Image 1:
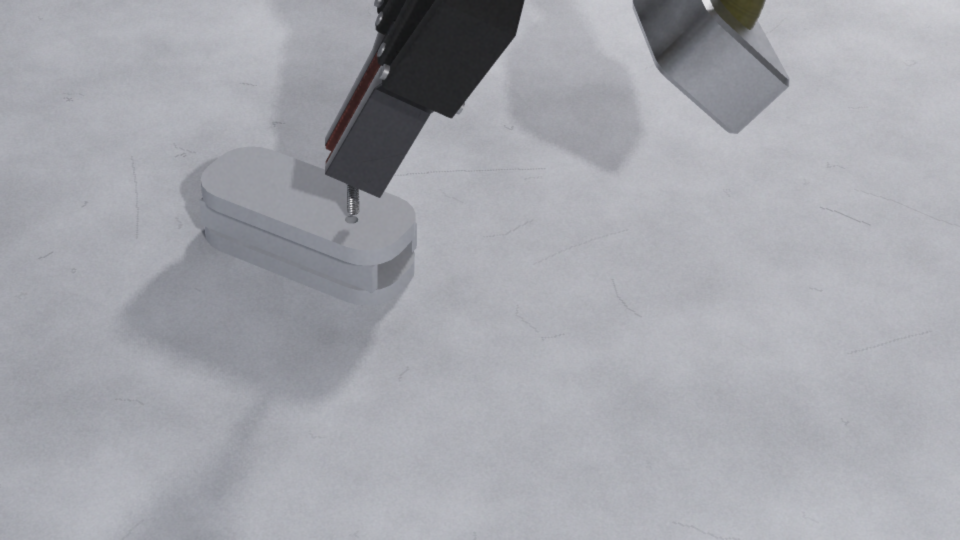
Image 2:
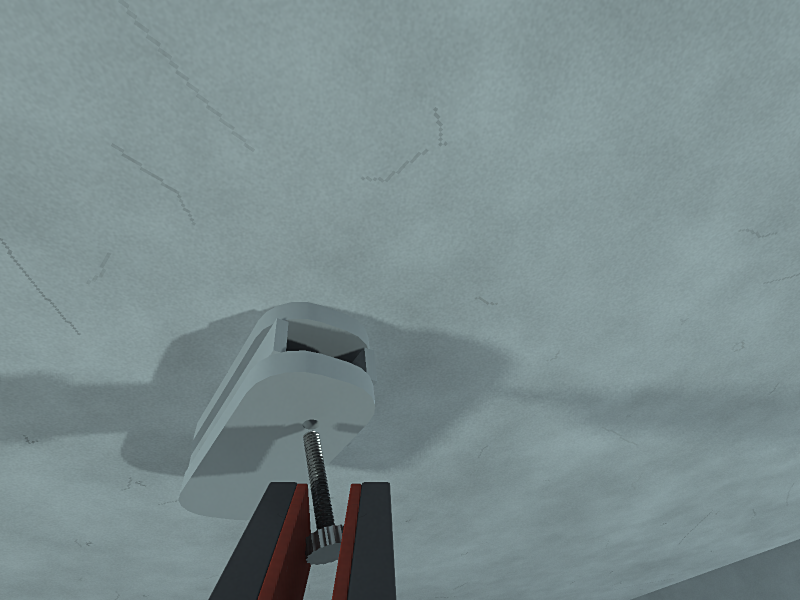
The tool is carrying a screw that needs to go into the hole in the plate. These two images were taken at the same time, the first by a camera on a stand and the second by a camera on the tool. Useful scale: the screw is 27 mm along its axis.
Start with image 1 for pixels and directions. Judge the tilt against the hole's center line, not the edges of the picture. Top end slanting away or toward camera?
toward
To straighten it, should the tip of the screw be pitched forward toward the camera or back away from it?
The tip should be pitched forward toward the camera.
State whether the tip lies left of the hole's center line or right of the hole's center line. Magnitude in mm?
Right, 1 mm
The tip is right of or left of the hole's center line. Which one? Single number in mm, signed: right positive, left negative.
1
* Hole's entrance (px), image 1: (351, 219)
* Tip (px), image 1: (353, 211)
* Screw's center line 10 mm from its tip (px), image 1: (352, 189)
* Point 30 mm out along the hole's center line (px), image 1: (350, 143)
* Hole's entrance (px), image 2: (311, 424)
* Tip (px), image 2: (310, 435)
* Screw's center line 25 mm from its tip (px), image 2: (328, 541)
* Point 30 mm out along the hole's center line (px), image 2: (308, 555)
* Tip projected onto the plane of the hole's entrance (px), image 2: (311, 423)
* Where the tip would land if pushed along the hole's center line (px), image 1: (353, 219)
